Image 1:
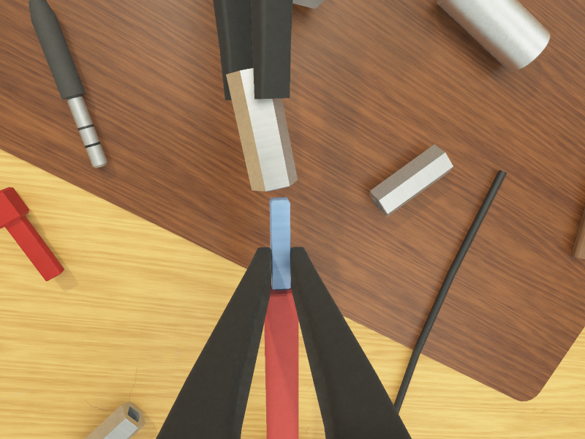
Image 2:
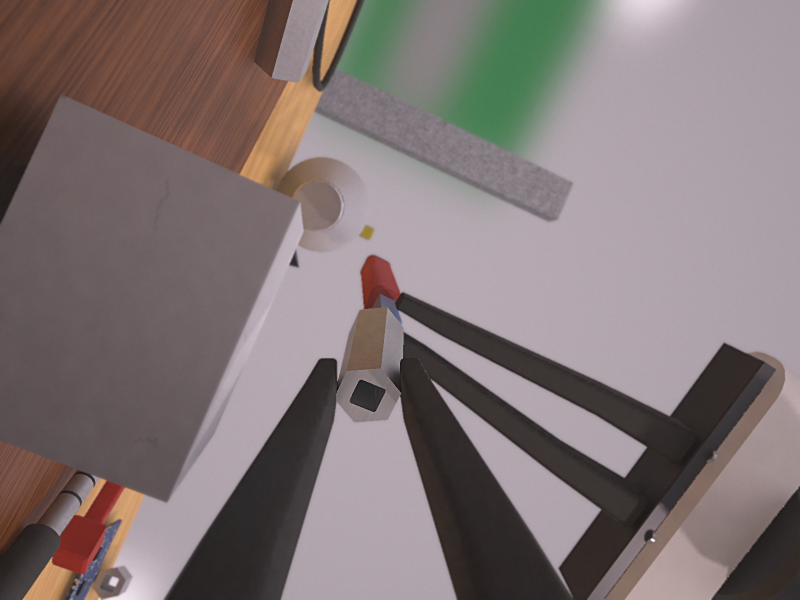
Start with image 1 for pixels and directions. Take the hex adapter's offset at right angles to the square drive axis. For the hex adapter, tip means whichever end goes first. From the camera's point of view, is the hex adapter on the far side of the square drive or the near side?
The far side
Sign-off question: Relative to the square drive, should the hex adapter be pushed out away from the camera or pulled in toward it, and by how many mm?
In toward the camera, 3 mm
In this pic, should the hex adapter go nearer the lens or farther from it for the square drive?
Nearer
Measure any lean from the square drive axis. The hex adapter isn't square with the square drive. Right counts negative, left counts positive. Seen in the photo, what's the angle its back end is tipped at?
11°
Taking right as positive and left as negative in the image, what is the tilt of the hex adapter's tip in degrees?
11°
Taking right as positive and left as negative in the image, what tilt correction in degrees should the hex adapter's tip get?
-11°
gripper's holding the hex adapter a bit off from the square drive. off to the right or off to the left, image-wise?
to the left
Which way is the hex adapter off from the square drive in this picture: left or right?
left
